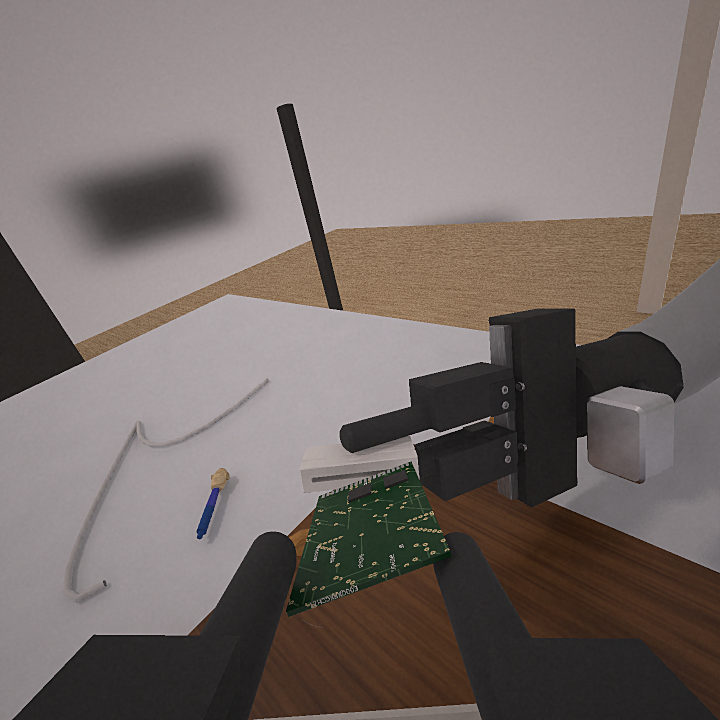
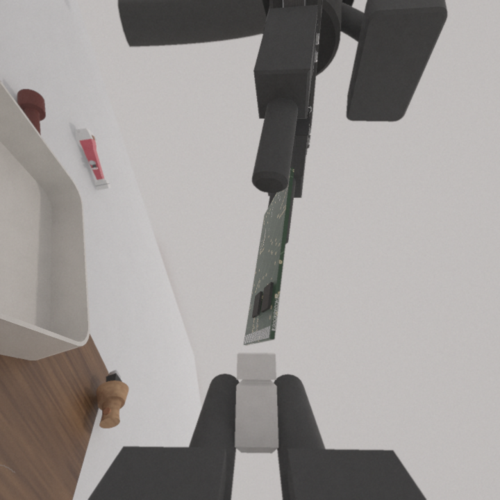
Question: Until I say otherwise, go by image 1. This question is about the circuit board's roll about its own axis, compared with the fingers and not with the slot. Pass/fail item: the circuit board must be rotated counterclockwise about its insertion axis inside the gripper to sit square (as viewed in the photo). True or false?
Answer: False
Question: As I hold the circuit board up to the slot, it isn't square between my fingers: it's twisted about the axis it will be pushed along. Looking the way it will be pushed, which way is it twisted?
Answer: Counterclockwise
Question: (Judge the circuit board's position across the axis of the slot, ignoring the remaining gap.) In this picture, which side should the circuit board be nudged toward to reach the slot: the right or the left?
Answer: It should be nudged toward the left.
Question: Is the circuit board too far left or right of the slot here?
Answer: right
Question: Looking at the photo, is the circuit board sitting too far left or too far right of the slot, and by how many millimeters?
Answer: Too far right, 2.4 mm
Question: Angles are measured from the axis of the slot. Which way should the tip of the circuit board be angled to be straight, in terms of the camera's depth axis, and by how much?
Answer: Toward the camera, 9°
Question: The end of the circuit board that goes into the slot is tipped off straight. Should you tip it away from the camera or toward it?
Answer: toward
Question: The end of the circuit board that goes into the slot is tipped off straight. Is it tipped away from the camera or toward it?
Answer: away
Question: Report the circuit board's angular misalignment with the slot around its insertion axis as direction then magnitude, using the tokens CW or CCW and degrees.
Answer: CCW 14
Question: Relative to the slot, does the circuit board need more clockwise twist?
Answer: Yes.
